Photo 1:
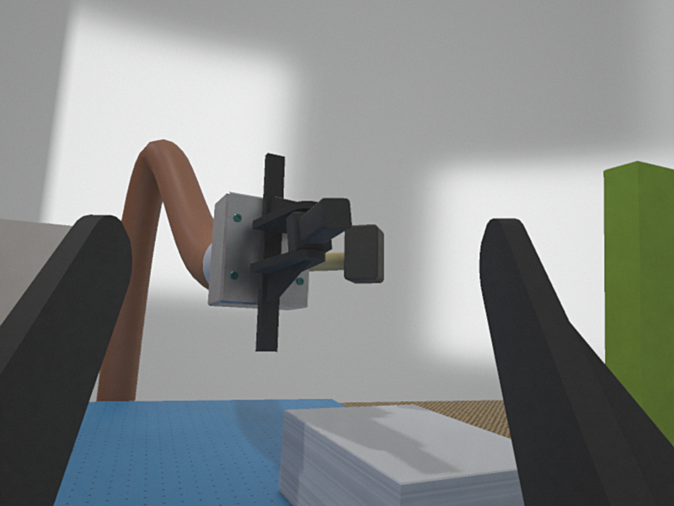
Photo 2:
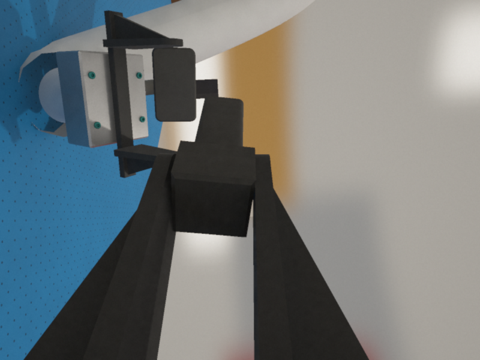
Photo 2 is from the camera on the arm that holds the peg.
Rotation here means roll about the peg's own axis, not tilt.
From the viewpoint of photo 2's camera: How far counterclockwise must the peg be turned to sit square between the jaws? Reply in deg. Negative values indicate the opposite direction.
6
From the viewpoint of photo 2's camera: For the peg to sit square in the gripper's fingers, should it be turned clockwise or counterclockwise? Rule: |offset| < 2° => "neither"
counterclockwise
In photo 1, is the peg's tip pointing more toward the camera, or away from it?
toward
